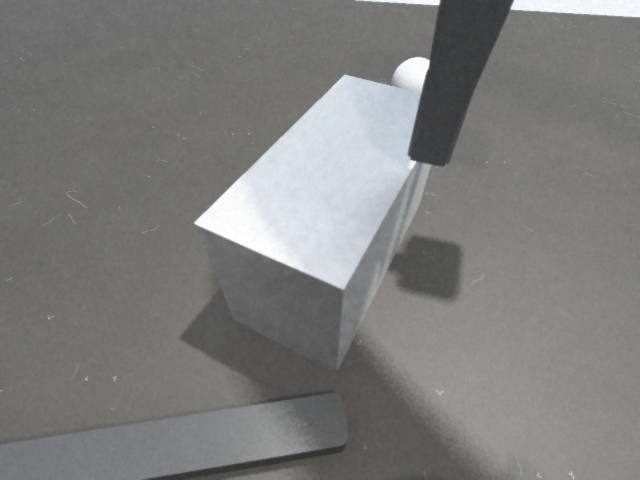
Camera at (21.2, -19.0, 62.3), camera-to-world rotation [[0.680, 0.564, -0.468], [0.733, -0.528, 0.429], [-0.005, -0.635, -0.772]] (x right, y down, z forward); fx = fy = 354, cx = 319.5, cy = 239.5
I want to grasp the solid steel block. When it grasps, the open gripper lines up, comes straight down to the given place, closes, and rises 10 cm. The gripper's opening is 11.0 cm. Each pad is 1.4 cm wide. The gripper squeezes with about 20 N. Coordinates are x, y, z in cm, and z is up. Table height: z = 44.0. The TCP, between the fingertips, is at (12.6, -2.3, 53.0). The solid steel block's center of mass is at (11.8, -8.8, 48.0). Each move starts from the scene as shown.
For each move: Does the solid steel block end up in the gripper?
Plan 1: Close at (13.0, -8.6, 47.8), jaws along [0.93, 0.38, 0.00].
No
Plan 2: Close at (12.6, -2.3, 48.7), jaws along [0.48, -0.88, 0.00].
No
